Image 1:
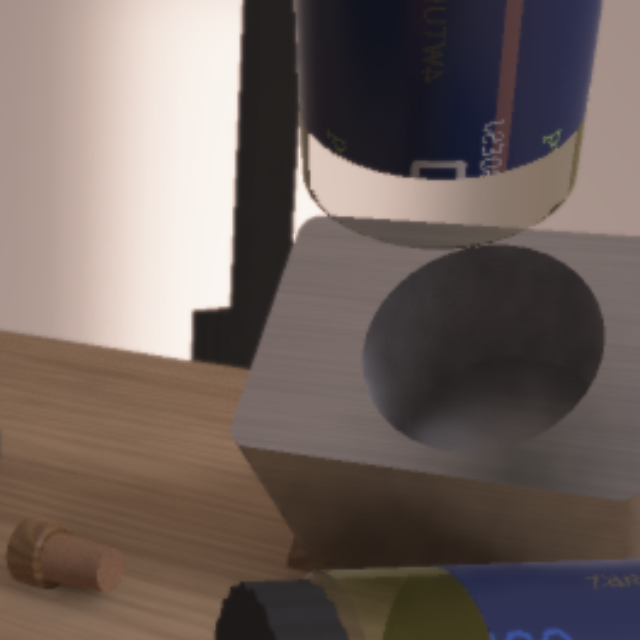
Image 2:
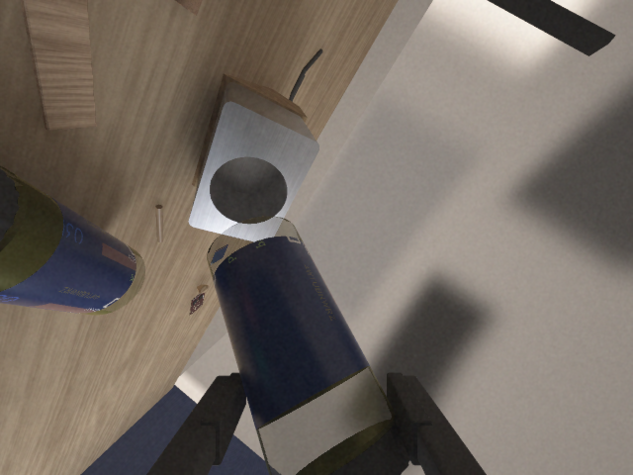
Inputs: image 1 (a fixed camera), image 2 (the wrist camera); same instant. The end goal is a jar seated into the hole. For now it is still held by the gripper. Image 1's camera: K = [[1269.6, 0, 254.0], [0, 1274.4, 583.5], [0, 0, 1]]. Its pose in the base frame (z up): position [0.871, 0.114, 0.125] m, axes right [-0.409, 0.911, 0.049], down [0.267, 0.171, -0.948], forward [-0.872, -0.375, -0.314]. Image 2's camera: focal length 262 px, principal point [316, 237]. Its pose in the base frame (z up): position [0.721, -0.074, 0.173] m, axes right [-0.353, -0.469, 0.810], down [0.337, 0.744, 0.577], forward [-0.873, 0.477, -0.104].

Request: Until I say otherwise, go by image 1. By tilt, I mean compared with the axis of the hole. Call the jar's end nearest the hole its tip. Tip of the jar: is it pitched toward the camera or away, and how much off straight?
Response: Toward, 14.6°

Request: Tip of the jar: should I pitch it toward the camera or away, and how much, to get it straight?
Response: Away, 14.6°

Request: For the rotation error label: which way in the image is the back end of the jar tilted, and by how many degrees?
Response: Right, 14.5°
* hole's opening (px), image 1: [480, 345]
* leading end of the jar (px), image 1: [437, 172]
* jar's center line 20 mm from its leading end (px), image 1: [442, 86]
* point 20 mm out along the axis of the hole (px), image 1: [469, 302]
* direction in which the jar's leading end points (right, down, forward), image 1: [0.06, 0.63, 0.77]
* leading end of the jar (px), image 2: [253, 245]
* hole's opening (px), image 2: [250, 193]
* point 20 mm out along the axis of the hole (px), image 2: [250, 205]
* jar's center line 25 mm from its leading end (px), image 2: [266, 277]
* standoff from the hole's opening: 6.9 cm
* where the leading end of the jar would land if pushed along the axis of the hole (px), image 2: [249, 193]
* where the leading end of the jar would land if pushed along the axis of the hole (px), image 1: [479, 345]

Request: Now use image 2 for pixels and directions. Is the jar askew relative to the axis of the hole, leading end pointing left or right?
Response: left

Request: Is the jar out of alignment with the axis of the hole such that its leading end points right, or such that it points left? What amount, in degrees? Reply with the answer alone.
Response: 14.6° left
